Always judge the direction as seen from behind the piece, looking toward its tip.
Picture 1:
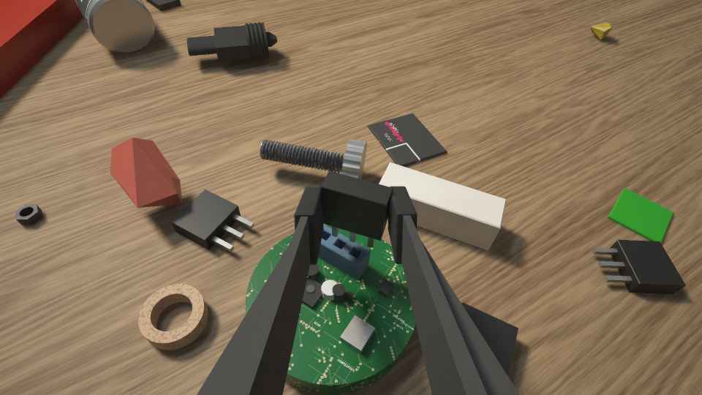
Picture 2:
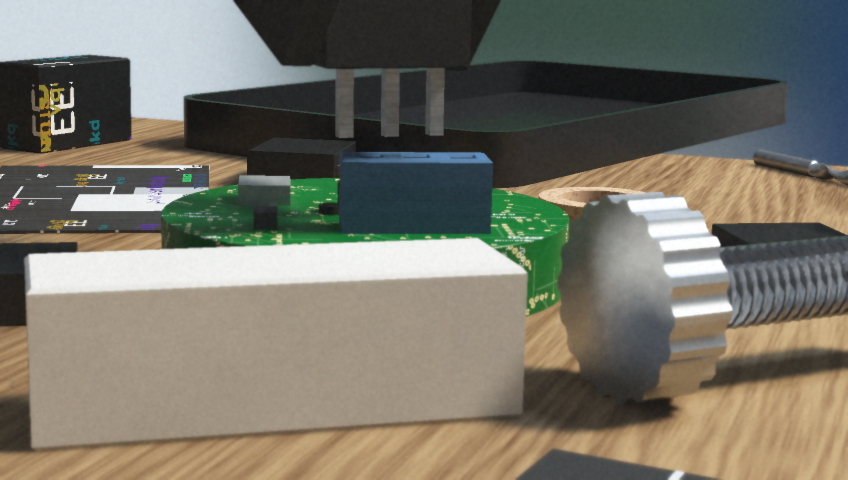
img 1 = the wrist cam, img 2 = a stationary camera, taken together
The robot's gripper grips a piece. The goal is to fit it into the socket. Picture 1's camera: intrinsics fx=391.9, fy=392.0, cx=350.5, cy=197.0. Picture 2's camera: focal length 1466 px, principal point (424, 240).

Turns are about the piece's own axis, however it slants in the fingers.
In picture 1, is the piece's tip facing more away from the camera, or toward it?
away
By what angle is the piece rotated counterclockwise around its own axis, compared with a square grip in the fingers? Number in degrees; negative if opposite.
-18
